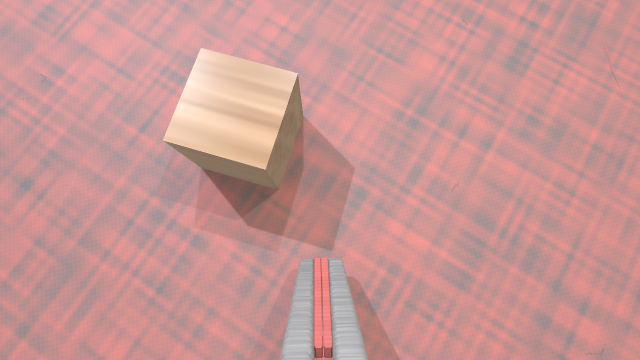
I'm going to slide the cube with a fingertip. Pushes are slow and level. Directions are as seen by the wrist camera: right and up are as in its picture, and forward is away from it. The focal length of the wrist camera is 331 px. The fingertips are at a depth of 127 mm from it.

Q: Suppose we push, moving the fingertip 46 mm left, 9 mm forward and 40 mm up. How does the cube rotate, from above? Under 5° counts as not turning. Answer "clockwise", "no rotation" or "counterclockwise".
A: clockwise

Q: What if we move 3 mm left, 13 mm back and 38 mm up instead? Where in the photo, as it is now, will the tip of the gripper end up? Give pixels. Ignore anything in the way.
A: [312, 163]
